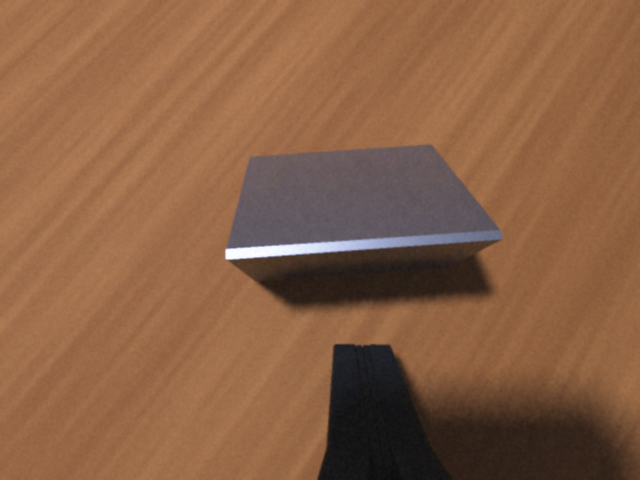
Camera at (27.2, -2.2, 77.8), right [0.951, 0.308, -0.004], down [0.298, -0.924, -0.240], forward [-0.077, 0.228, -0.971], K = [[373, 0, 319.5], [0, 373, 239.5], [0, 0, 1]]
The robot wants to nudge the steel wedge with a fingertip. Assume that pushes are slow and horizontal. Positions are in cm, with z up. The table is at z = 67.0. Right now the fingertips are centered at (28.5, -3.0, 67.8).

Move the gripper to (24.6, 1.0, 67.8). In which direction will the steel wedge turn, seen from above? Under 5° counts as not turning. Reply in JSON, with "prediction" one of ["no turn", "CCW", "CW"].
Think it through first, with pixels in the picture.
The push goes from (360, 379) to (269, 195).
In the picture, it goes mostly up.
The center of mass is at (350, 217). Projected to the push's height, it's at (349, 221).
The push's line passes left of the center of mass.
Pushing up, left of the center of mass, turns it clockwise.
Answer: {"prediction": "CW"}
